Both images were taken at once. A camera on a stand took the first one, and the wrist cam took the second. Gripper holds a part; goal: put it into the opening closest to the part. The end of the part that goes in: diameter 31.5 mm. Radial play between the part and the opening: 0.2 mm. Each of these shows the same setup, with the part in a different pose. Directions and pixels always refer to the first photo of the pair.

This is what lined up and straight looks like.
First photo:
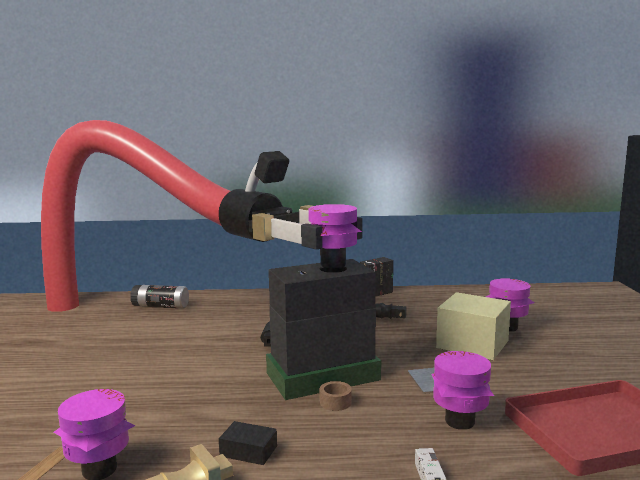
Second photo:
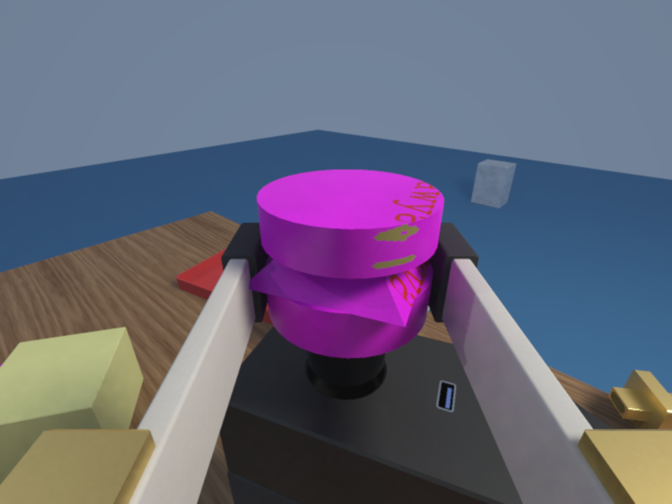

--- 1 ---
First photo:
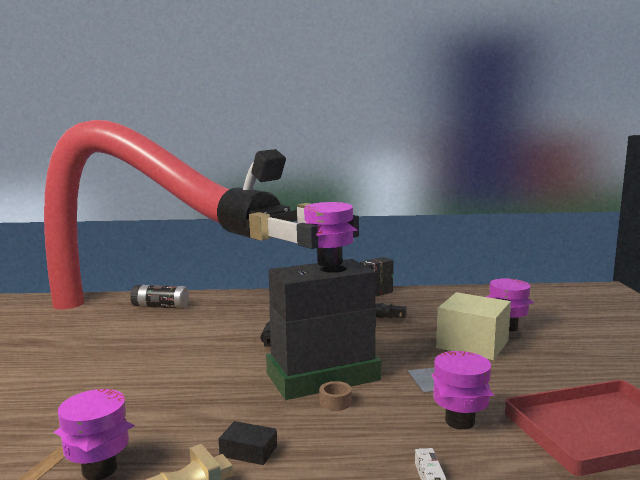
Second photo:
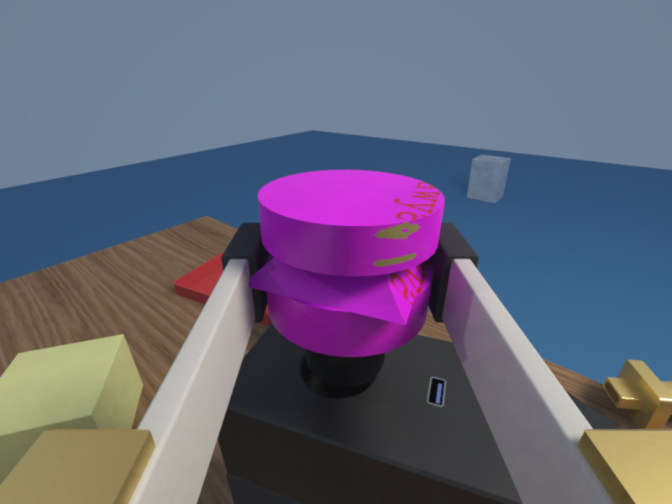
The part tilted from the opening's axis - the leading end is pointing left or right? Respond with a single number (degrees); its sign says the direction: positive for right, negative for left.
0.9
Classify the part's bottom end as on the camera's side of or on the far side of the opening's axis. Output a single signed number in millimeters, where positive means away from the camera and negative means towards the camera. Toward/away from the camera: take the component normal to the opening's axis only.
0.2
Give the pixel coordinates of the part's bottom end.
[329, 263]

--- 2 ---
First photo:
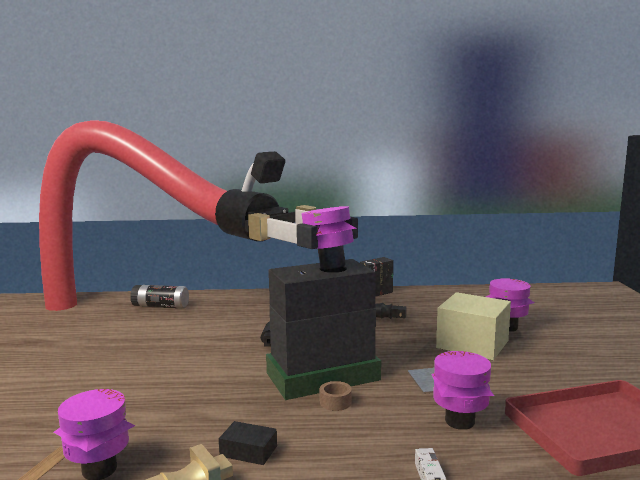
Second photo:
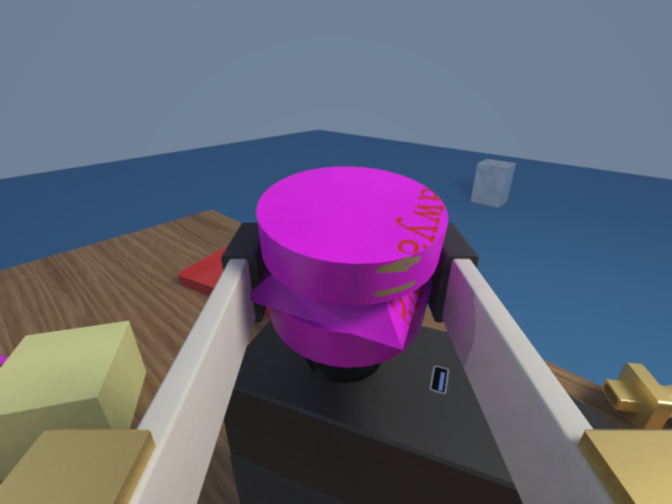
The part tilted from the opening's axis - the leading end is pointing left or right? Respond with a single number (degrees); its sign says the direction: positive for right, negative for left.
7.5
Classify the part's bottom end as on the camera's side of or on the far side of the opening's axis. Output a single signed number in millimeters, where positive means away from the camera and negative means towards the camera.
0.1
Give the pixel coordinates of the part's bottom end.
[333, 266]

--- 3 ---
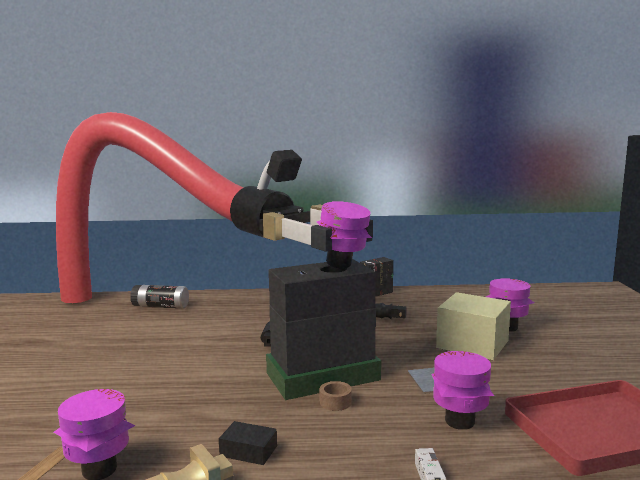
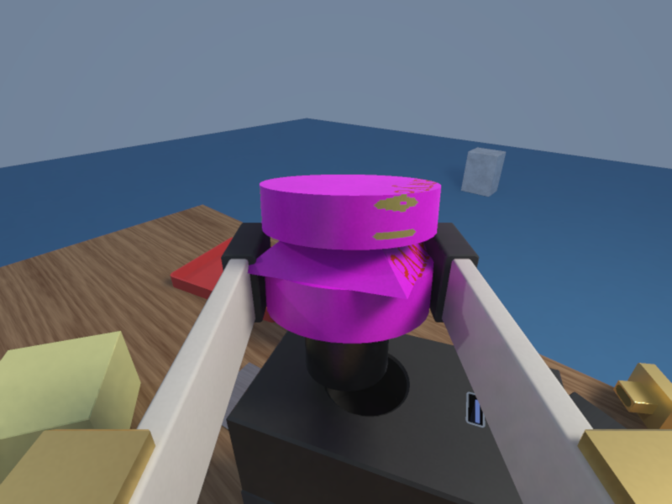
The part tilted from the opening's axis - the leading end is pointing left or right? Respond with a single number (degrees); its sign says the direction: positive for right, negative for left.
-7.8
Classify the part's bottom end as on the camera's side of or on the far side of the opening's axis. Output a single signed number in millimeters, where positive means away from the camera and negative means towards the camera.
4.4
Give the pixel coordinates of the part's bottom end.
[338, 263]
